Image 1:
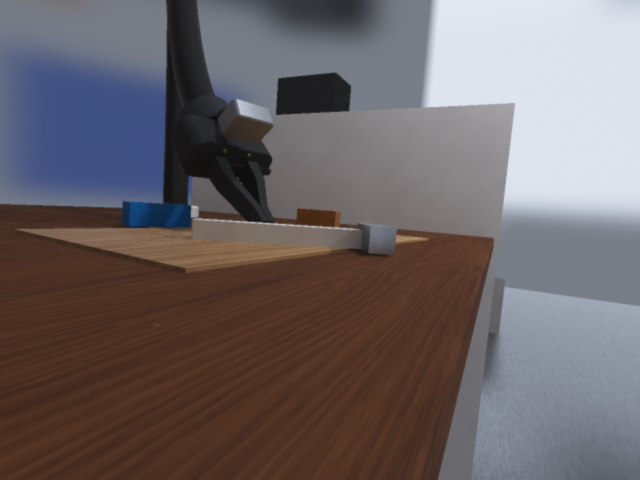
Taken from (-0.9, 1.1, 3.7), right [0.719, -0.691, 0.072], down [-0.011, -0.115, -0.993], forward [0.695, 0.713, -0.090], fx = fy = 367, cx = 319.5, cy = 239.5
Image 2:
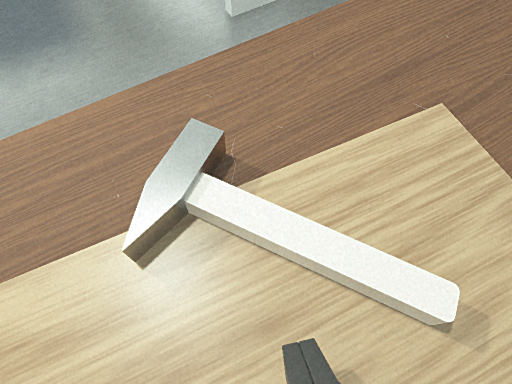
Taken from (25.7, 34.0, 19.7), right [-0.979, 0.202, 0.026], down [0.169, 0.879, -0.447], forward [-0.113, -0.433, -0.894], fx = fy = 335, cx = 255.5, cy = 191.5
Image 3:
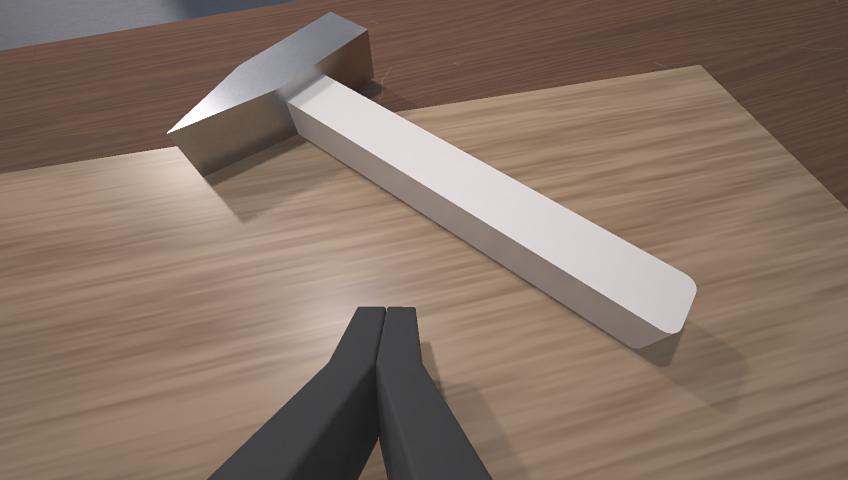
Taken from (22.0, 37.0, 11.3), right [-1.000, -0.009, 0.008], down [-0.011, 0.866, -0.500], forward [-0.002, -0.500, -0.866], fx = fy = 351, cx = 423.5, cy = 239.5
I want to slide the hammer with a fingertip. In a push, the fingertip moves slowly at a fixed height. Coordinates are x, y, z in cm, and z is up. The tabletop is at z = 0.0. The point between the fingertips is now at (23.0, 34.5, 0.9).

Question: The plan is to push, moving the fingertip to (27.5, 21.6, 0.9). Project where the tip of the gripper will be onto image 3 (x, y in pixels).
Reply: (310, 67)

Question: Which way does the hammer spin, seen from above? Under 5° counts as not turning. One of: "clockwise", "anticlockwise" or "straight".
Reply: anticlockwise

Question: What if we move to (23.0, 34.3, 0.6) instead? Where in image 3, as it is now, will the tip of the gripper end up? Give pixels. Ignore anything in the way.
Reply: (388, 339)

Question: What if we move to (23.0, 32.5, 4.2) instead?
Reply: (380, 224)
